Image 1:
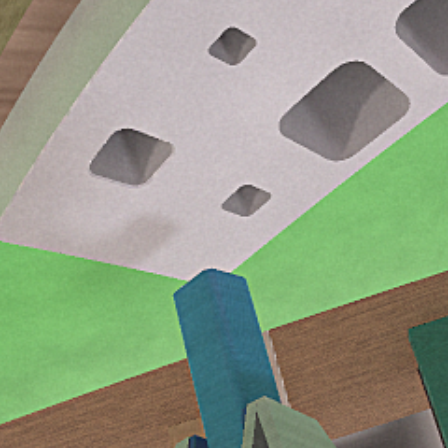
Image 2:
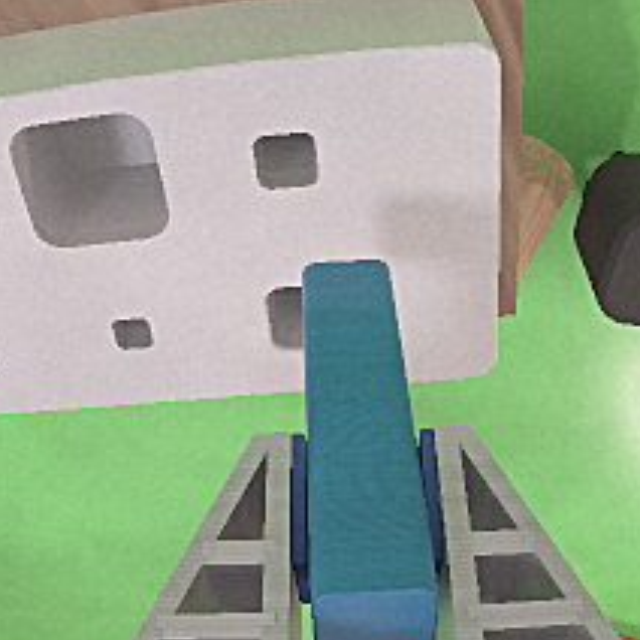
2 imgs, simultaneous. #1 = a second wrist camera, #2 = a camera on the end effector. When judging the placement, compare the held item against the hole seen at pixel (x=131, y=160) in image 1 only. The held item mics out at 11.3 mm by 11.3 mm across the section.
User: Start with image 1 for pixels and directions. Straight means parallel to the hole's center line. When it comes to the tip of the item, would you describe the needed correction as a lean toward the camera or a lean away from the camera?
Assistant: Away

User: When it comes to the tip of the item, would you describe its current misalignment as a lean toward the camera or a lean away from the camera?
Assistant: Toward

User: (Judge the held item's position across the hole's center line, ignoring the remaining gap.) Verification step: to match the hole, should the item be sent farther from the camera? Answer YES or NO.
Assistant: NO

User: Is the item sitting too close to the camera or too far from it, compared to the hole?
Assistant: Too far

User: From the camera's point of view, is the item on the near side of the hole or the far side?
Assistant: The far side.

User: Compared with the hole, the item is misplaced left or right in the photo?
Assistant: Right

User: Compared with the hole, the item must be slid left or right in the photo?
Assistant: Left
